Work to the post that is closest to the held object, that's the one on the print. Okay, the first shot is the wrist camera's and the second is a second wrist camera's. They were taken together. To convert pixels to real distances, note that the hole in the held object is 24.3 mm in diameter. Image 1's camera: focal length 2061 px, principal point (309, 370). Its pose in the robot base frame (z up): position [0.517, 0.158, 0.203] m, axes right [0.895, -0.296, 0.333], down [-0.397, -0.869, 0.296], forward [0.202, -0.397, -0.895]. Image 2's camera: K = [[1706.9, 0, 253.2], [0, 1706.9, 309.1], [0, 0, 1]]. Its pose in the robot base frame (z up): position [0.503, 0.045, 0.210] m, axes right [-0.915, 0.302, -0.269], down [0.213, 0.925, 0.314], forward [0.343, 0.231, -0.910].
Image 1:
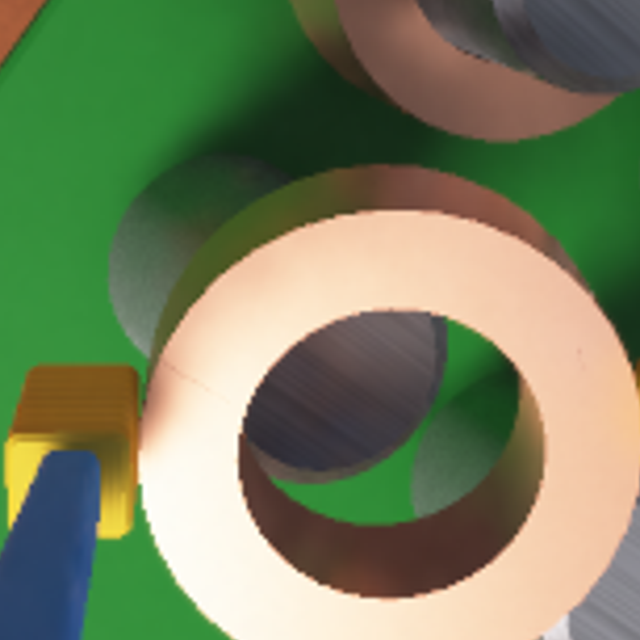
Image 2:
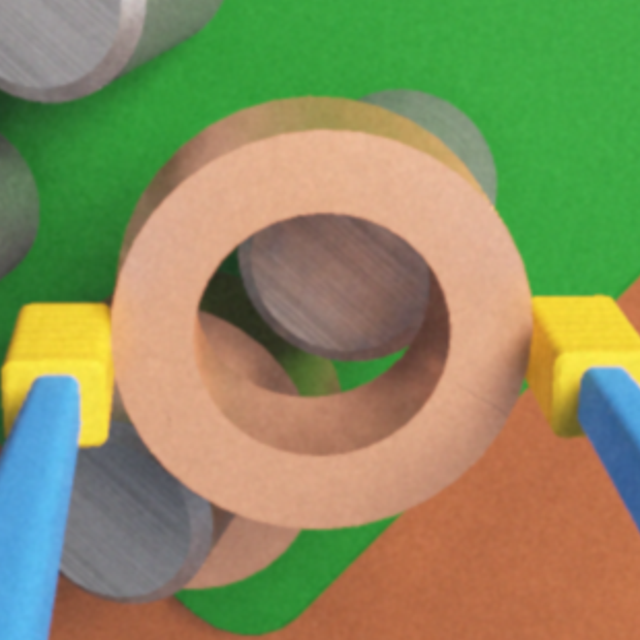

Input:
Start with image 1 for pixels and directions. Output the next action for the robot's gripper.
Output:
Tilt the held object's rear end 18 deg to the right, pivoting on its leading end. Shift the held object 1.1 mm to the left. Then slide it straight on.
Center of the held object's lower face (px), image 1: (379, 392)
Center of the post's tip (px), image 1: (333, 365)
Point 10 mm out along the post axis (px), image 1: (374, 400)
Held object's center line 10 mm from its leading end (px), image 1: (387, 433)
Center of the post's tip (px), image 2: (340, 263)
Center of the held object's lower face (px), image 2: (311, 287)
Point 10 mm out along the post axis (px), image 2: (318, 292)
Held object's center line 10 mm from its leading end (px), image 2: (318, 319)
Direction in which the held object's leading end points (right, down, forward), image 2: [-0.03, -0.32, 0.95]
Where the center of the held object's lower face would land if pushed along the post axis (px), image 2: (330, 263)
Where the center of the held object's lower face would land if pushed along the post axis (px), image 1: (344, 363)
